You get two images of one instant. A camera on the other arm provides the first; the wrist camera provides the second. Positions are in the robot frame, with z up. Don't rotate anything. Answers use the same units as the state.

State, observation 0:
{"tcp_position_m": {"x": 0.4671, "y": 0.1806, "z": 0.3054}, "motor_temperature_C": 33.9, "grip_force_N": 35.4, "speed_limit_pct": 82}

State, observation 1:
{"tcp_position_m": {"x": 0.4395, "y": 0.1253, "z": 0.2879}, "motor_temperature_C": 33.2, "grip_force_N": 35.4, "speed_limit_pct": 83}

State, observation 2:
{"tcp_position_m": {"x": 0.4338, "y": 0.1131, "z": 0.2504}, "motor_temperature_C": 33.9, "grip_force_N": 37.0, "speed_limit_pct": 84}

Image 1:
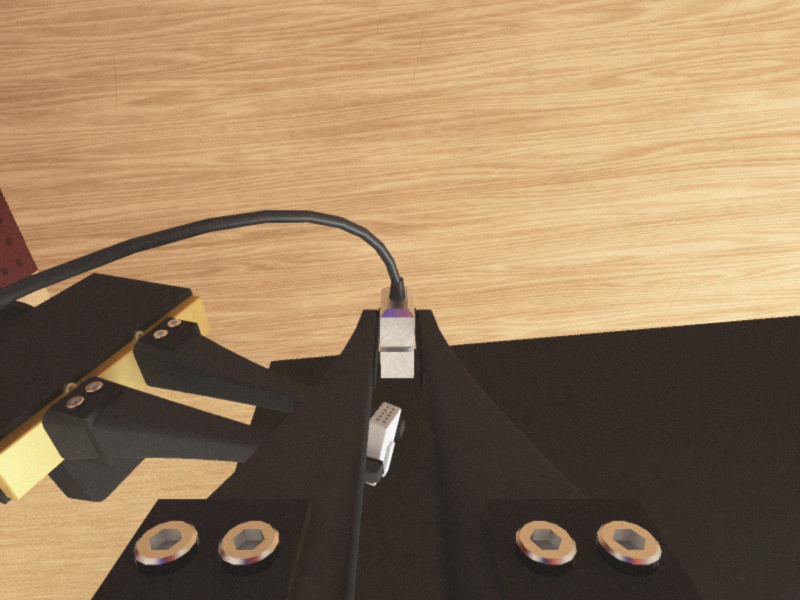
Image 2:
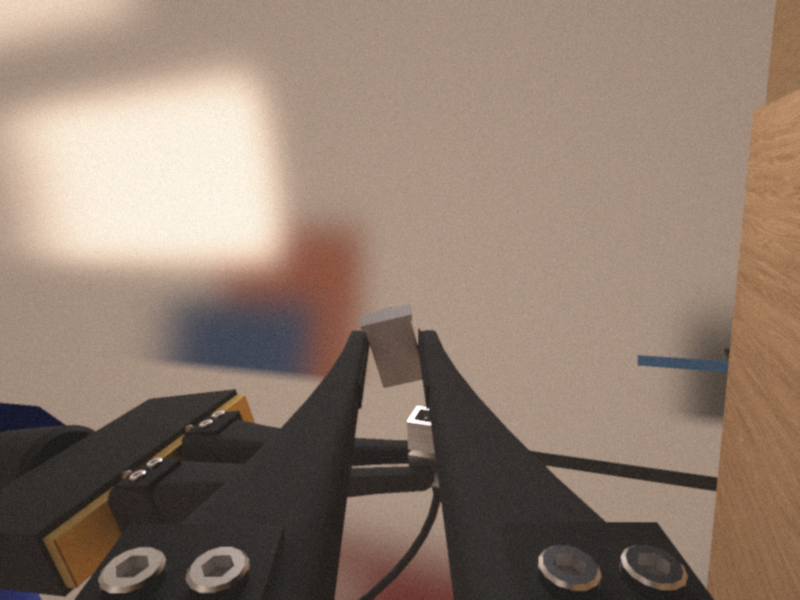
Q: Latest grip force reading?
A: 37.0 N
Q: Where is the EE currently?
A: {"x": 0.4338, "y": 0.1131, "z": 0.2504}
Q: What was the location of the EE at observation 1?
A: {"x": 0.4395, "y": 0.1253, "z": 0.2879}
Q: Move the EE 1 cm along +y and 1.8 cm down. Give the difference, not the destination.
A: {"x": 0.0000, "y": 0.0100, "z": -0.0180}
